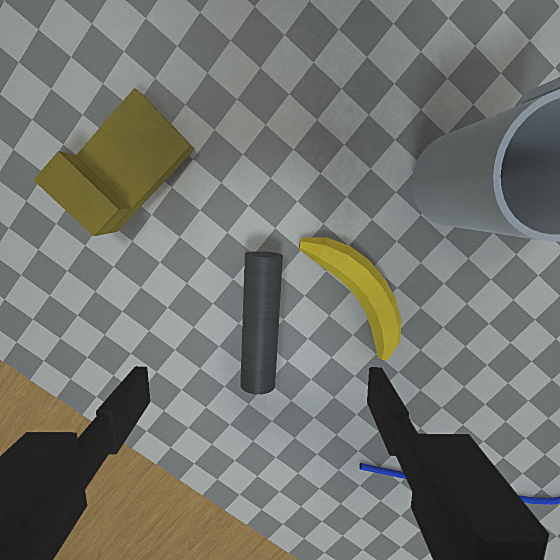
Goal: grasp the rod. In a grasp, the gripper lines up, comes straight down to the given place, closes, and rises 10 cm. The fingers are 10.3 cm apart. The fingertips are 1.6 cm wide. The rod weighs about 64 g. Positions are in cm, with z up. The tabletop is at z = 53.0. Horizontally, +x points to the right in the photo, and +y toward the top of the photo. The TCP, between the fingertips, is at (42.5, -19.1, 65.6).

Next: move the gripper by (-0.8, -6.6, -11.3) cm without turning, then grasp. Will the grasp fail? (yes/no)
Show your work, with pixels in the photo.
Open fingertips: (196, 386) and (320, 386)
Their height above the table: 1.3 cm
Way in: clear.
The fingers overlap it by 1.6 cm from their tips.
Width at the pads: 2.8 cm
Once gripped, the pads press on it head-on.
Weight: about 64 g
Center of mass: (260, 322), 5.3 cm horizontally from the middle of where it's gripped
The pads can hold that.
Answer: no

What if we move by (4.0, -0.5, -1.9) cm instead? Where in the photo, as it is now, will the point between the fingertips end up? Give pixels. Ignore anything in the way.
(336, 374)

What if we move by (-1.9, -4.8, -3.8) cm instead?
(231, 424)

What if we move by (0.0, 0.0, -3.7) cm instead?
(262, 351)

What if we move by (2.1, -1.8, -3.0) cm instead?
(298, 386)
